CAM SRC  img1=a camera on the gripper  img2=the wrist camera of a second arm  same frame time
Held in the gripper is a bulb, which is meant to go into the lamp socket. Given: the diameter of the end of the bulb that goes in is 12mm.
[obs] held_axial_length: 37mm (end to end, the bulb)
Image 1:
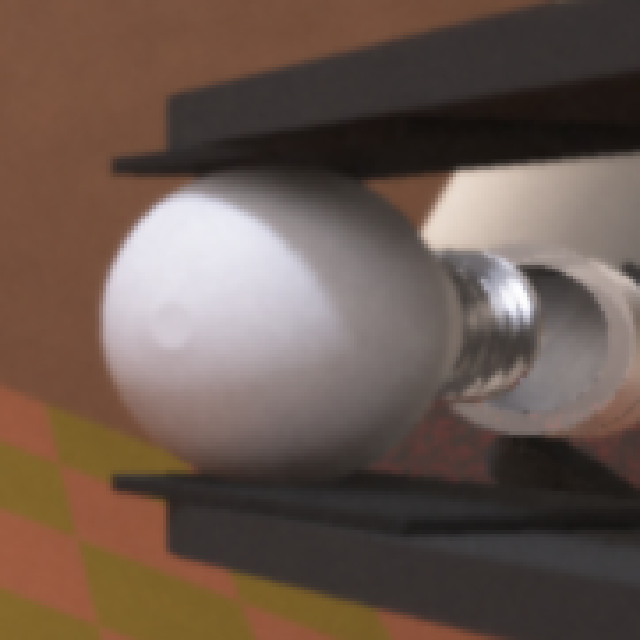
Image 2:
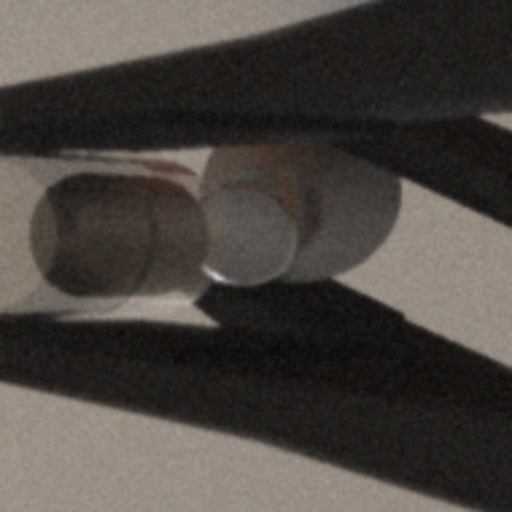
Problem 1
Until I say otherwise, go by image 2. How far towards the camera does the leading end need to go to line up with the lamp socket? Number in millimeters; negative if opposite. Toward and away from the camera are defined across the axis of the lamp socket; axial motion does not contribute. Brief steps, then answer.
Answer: Leading end at (239, 235), lamp socket at (149, 236)
Gap along the axis ≈ 19.0 mm
Pushed straight in, it lands at (148, 234)
Its miss has a component of 1.7 px further from the camera
Scale that way ≈ 9.04 px/mm
Offset = 1.7 / 9.04 = 0.2 mm
=> 0.2
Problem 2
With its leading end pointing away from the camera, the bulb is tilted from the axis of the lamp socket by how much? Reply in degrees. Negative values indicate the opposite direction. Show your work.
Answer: Leading end at (239, 235)
30 mm back along its center line: (306, 187)
If it were straight, that would be at (360, 237)
The difference has a component of 50.3 px further from the camera
At about 8.31 px/mm, that's 50.3 / 8.31 = 6.1 mm
Its back end leans asin(6.1 / 30) = 12° that way, so its leading end points nearer to the camera
=> -12
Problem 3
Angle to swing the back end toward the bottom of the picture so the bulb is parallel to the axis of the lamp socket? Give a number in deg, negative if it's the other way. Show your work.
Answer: Leading end at (239, 235)
30 mm back along its center line: (306, 187)
If it were straight, that would be at (360, 237)
The difference has a component of 50.3 px toward the top of the picture
At about 7.87 px/mm, that's 50.3 / 7.87 = 6.4 mm
Its back end leans asin(6.4 / 30) = 12° that way, so its leading end points toward the bottom of the picture
=> 12
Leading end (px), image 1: (470, 326)
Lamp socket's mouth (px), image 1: (524, 338)
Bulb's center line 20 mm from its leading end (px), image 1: (320, 325)
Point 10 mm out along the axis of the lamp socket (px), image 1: (498, 332)
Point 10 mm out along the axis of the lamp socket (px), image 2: (199, 236)
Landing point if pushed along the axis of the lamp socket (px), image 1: (520, 338)
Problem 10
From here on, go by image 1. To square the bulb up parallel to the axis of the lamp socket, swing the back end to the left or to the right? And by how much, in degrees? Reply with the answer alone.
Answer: 17° right
